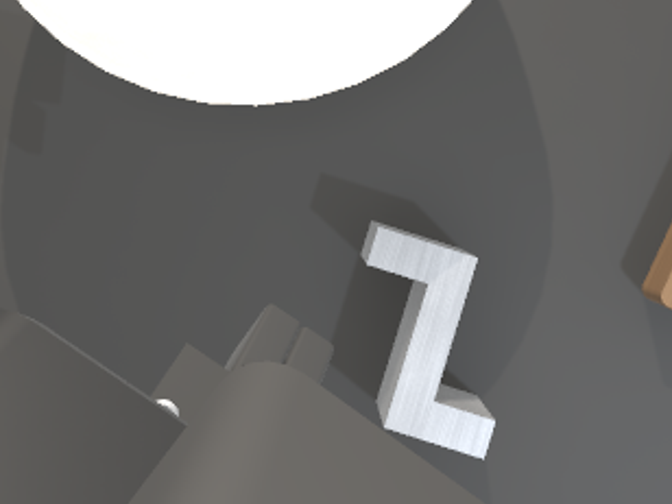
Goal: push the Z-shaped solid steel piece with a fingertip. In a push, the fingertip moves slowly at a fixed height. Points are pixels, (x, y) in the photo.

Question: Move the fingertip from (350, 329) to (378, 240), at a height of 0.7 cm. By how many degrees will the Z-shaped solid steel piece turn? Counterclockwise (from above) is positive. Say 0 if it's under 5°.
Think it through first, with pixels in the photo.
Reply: In the photo, it goes mostly up.
The center of mass is at (424, 333). Projected to the push's height, it's at (421, 328).
The push's line passes left of the center of mass.
Pushing up, left of the center of mass, turns it clockwise.
Answer: -17
